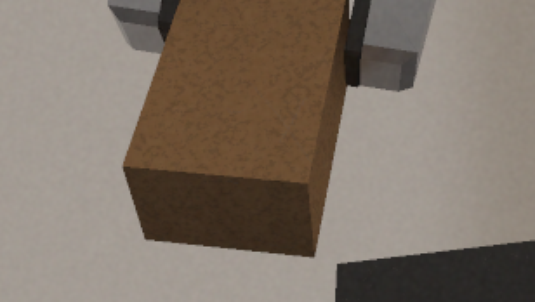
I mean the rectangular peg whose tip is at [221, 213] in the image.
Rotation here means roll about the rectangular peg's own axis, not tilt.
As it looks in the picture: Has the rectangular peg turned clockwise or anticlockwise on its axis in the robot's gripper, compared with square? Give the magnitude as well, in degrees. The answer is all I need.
Anticlockwise, 5.1°
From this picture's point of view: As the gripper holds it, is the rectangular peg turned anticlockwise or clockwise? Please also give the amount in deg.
Anticlockwise, 5.1°
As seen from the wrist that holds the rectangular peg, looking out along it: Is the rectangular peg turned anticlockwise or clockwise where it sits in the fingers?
Clockwise
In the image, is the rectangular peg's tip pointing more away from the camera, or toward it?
Toward
